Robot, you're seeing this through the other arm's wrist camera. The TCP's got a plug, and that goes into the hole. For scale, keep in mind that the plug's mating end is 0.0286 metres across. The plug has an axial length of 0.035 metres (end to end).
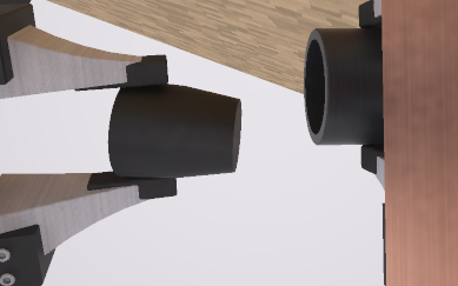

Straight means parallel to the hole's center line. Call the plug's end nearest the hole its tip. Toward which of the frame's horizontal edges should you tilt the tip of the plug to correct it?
Toward the top edge
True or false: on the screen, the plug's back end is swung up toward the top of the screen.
True
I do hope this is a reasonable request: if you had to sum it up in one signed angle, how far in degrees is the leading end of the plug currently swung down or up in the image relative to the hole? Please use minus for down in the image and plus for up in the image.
-5°
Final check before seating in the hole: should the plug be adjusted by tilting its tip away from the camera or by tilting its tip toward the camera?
It should be adjusted by tilting its tip 8° away from the camera.
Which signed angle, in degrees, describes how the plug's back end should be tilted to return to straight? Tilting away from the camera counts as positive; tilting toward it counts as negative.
-8°
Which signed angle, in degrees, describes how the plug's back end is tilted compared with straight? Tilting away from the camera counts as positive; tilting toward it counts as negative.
+8°
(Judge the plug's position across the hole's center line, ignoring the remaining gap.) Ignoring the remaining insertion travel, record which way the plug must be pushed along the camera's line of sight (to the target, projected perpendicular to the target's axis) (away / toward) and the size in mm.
Toward, 5.4 mm
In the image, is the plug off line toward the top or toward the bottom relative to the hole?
Toward the bottom
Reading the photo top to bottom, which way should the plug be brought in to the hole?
Toward the top
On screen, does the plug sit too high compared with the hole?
No
